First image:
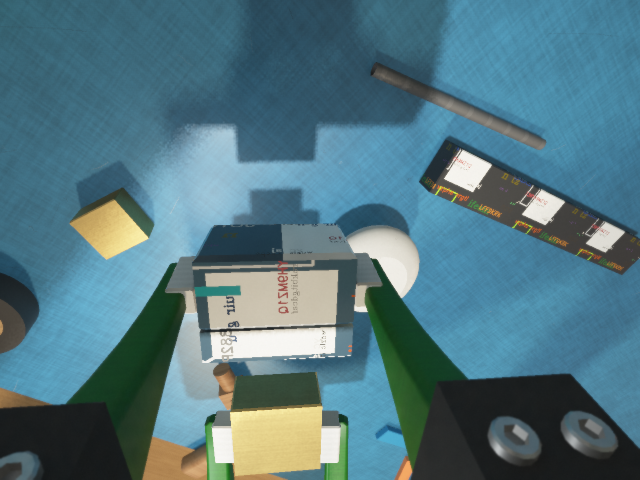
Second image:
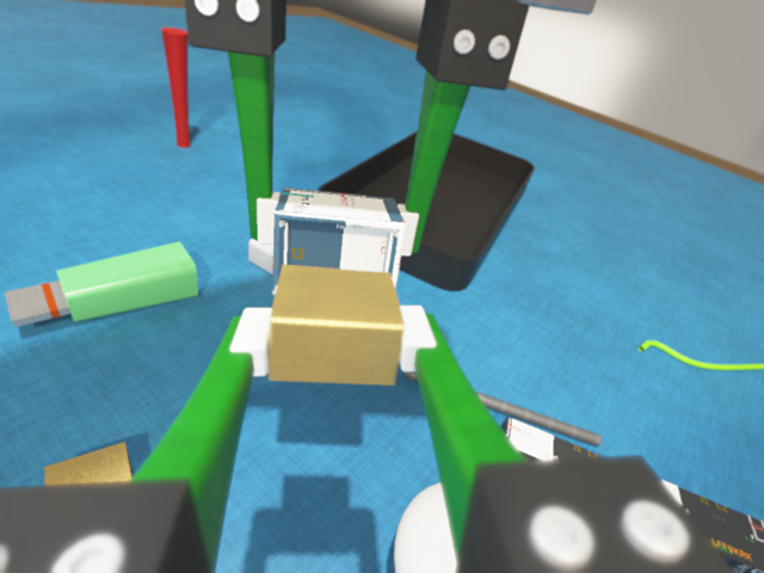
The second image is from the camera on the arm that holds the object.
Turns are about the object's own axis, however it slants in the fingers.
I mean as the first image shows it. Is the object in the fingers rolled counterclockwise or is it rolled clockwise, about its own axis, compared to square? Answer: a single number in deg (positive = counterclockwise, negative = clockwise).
5.1
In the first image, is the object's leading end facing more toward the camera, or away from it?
Toward
